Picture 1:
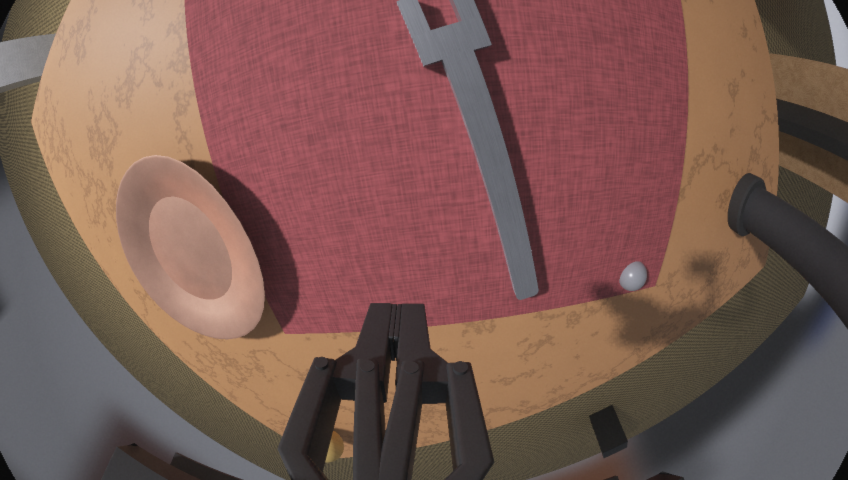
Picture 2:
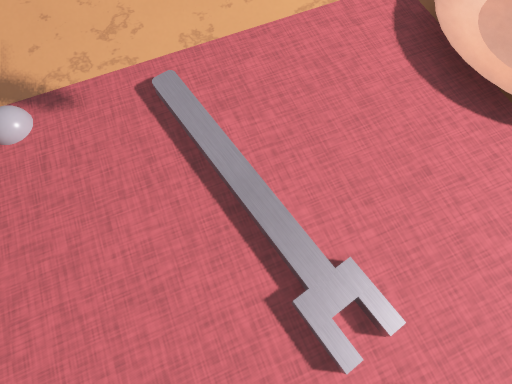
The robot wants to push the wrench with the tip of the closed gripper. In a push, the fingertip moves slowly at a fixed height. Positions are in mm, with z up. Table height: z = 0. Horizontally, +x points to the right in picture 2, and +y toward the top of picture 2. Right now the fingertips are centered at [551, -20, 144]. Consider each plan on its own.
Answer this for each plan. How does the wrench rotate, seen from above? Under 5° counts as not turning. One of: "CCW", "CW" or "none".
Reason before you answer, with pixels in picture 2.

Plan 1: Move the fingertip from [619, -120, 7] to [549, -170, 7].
Center of mass: [259, 202]
Path: [417, 250] to [328, 323]
Looking along the push, its line passes 100 mm left of the center of mass.
Pushing on the left turns it clockwise.
Answer: CW

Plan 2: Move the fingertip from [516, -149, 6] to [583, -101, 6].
Center of mass: [259, 202]
Path: [278, 292] to [364, 226]
Looking along the push, its line passes 63 mm right of the center of mass.
Pushing on the right turns it counterclockwise.
Answer: CCW
